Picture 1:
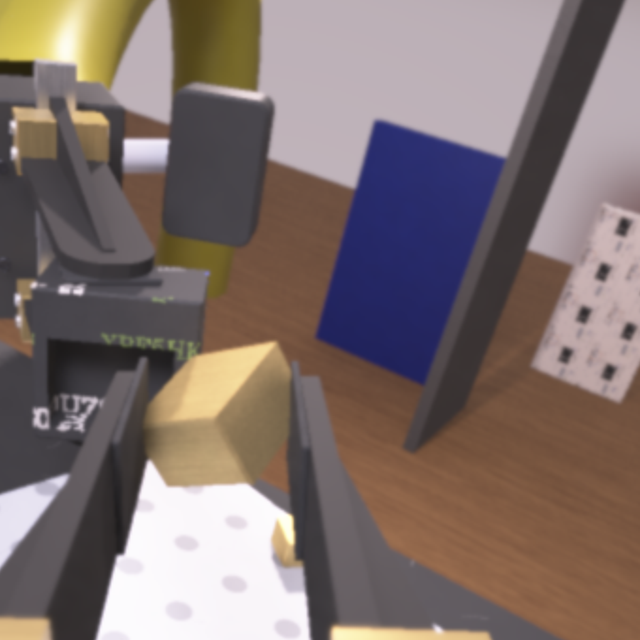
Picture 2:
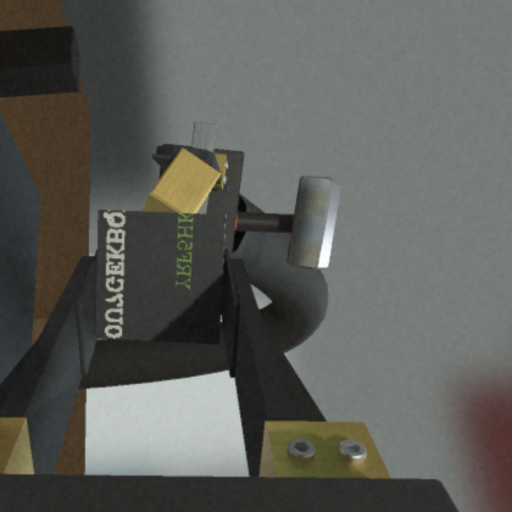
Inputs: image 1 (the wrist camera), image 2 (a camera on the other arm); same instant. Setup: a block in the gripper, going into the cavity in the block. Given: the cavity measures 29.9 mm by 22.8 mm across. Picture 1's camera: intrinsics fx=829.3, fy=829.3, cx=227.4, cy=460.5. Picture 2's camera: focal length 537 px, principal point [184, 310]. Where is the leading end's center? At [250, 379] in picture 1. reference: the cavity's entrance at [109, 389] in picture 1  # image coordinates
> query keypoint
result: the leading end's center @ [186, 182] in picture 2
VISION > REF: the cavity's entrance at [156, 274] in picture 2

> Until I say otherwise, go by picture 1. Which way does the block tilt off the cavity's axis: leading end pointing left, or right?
Right
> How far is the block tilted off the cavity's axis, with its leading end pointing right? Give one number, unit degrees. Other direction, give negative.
+22.8
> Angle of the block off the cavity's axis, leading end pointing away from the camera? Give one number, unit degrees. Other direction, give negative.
-23.1
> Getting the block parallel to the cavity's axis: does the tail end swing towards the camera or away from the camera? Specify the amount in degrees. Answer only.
Towards, 23.1°
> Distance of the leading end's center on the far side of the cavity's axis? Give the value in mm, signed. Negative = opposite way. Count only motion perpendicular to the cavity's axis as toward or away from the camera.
-13.1
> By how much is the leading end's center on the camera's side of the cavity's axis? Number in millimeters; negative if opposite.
+13.1
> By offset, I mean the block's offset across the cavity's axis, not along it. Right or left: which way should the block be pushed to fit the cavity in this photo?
It should be pushed to the left.
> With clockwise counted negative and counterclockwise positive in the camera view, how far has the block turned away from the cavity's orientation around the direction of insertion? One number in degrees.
+30.1°
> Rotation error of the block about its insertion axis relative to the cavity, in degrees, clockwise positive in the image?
-30.1
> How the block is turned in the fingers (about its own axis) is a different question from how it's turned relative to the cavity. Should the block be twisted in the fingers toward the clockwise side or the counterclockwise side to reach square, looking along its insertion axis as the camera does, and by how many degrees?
the clockwise side, 30.3 degrees
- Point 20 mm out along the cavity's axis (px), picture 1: [95, 425]
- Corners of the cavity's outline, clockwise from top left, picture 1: [46, 337], [175, 349], [169, 437], [48, 426]
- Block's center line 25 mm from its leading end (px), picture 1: [194, 448]
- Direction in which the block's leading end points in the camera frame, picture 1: [0.48, -0.63, 0.61]
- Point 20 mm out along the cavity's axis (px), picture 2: [161, 270]
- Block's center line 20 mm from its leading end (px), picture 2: [172, 208]
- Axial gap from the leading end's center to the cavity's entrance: 8.2 mm
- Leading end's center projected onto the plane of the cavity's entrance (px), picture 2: [185, 179]
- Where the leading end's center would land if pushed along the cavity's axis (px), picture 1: [250, 366]
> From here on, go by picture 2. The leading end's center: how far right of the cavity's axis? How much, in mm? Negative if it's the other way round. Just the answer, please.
+10.4
